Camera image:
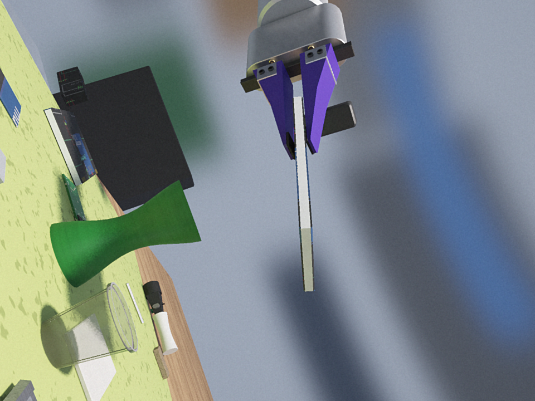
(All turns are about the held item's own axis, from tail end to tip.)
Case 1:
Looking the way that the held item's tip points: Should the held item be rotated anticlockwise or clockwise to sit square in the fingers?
Clockwise
